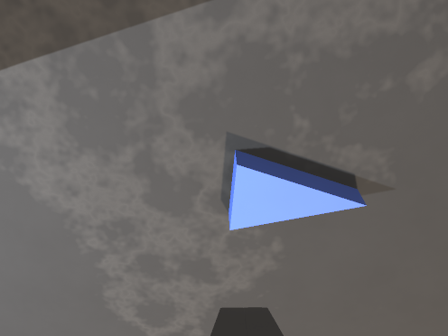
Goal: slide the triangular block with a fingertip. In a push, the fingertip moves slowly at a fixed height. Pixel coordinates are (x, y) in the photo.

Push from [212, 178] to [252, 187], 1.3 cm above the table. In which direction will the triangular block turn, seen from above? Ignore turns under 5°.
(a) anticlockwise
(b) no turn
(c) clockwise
b
